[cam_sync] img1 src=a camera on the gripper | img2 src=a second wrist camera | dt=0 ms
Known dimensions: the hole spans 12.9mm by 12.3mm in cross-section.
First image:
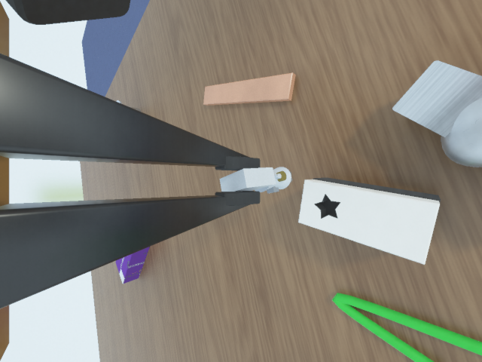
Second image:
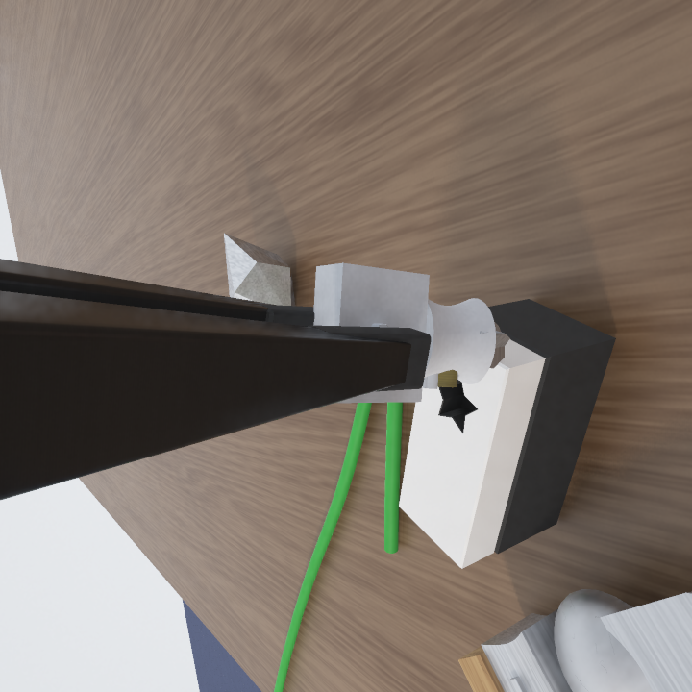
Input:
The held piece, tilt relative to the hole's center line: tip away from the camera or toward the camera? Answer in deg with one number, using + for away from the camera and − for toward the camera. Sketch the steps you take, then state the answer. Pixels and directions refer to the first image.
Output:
If it were straight, the held piece would be seen about 29° from end-on
It's seen about 42° from end-on
Its rear end leans 42 - 29 = 13° away from the camera, so its tip points toward the camera
Answer: -13

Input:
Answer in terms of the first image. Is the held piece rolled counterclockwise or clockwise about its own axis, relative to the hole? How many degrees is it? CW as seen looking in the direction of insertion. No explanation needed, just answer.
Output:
counterclockwise, 22 degrees

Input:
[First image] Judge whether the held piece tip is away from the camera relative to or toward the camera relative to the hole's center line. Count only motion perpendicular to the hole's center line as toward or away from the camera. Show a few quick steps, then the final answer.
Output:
The first image: tip at [288, 177], hole at [327, 207]
The second image: tip at [497, 343], hole at [454, 402]
Let g be the gap along the axis, d the offset away from the first image's camera, and s the offset downward in the first image
s ≈ -19.1 mm
In the first image it looks 12.1 mm out along the axis: 0.37 g + 0.91 d + 0.21 s = 12.1
In the second image it looks -11.1 mm out along the axis: 0.76 g - 0.22 d + 0.61 s = -11.1
Solving: g = 5.2 mm, d = 15.6 mm
Answer: away
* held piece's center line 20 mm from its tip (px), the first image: [261, 180]
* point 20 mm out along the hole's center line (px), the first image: [311, 213]
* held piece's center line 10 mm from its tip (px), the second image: [458, 340]
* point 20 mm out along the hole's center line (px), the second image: [383, 424]
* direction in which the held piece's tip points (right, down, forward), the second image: [0.84, 0.04, 0.54]
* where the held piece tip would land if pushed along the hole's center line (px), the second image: [516, 338]
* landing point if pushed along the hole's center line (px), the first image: [293, 177]
